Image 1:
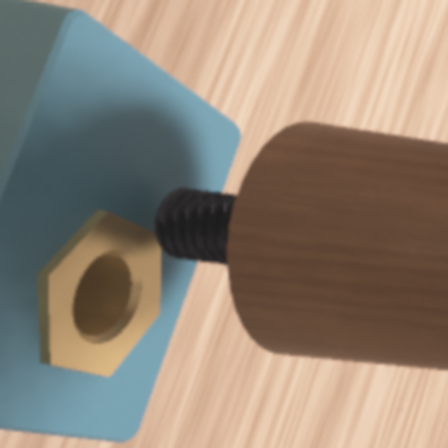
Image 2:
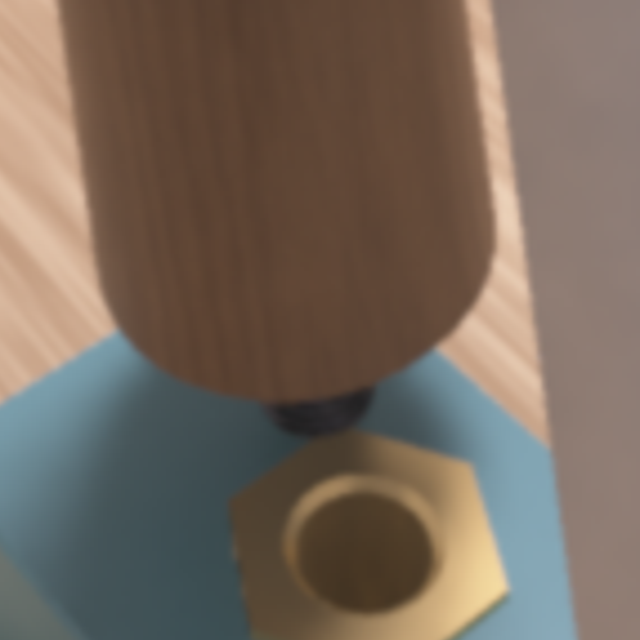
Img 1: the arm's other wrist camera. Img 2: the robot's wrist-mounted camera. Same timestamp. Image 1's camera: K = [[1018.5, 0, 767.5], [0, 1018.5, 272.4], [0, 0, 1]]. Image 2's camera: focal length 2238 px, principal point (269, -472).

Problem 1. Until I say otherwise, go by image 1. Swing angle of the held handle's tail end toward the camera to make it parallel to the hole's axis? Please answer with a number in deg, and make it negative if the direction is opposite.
-4.5

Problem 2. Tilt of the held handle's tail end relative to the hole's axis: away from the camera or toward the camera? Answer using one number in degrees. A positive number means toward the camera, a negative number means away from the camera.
+4.5

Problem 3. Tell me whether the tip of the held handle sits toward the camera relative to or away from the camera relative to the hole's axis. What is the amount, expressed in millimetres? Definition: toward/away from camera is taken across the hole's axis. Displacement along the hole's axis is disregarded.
Away, 6.9 mm

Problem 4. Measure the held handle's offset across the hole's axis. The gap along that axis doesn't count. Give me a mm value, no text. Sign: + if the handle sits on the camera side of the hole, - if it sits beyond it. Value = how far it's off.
-6.9

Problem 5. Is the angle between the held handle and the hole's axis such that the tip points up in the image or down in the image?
Down

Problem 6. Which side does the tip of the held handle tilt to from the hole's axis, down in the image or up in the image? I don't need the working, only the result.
Down
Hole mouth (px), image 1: (109, 296)
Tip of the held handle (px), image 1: (178, 223)
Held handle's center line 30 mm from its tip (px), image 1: (385, 249)
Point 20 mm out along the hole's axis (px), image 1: (257, 328)
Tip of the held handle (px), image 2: (317, 391)
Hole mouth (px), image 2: (364, 543)
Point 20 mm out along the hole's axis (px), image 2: (370, 366)
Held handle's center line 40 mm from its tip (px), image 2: (265, 25)
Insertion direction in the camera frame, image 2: [0.00, 0.88, 0.48]
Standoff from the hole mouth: 1.8 mm
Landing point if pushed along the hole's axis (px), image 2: (317, 407)
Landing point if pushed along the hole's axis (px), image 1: (165, 220)

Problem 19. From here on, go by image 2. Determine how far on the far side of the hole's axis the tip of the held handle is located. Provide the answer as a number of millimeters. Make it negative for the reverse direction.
+12.7

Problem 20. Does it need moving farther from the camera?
No.

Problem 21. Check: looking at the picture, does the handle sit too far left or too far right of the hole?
Too far left

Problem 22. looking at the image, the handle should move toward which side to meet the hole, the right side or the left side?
the right side
